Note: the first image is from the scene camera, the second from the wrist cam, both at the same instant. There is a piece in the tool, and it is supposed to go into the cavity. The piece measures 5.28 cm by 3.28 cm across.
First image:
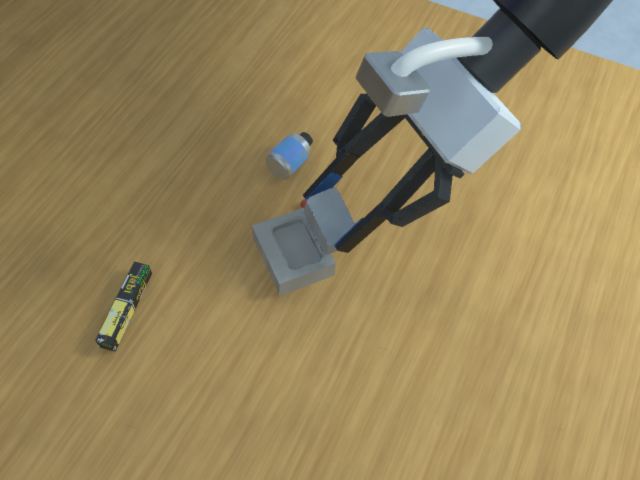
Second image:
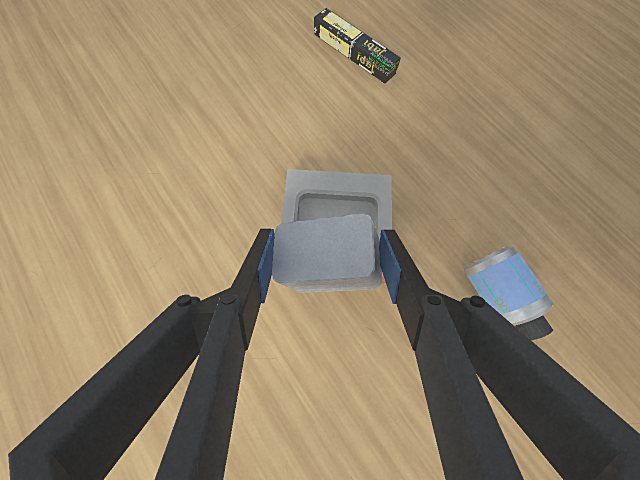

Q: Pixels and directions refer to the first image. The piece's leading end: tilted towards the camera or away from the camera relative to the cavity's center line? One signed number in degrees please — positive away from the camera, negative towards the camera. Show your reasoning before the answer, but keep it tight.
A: Leading end at (328,226)
30 mm back along its center line: (332,216)
If it were straight, that would be at (329,208)
The difference has a component of 7.5 px towards the camera
At about 0.87 px/mm, that's 7.5 / 0.87 = 8.6 mm
Its top leans asin(8.6 / 30) = 17° that way, so its leading end points away from the camera
=> +17
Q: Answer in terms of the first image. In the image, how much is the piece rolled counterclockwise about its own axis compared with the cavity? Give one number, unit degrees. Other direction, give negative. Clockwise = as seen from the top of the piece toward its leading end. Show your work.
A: Across its leading end, its midline runs from (316,203) to (339,249)
Matched to the cavity, that would run from (318,202) to (338,249)
So it's rolled about 3° counterclockwise
=> +3
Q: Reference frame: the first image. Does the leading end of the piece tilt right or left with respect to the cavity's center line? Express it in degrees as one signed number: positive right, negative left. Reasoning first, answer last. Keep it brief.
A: Leading end at (328,226)
30 mm back along its center line: (332,216)
If it were straight, that would be at (329,208)
The difference has a component of 3.8 px right
At about 1.06 px/mm, that's 3.8 / 1.06 = 3.6 mm
Its top leans asin(3.6 / 30) = 7° that way, so its leading end points left
=> -7
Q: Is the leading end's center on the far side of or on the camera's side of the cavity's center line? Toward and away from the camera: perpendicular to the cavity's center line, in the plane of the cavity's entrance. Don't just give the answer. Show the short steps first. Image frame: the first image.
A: The first image: leading end at (328,226), cavity at (296,242)
The second image: leading end at (336,263), cavity at (337,216)
Let g be the gap along the axis, d the offset away from the first image's camera, and s the offset to the right in the first image
s ≈ 30.3 mm
In the first image it looks 15.7 mm out along the axis: 0.54 g + 0.84 d - 0.04 s = 15.7
In the second image it looks 3.6 mm across the axis (right is positive): 0.94 d - 0.33 s = 3.6
Solving: g = 8.8 mm, d = 14.5 mm
=> Far side
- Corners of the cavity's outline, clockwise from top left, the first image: (270,227), (301,216), (323,258), (291,269)
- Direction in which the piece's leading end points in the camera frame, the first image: [-0.14, 0.27, 0.95]
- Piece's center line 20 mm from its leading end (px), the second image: (326,254)
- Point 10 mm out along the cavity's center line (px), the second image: (338,210)
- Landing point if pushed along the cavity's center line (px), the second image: (335,266)
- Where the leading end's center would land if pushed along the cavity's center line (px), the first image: (327,230)
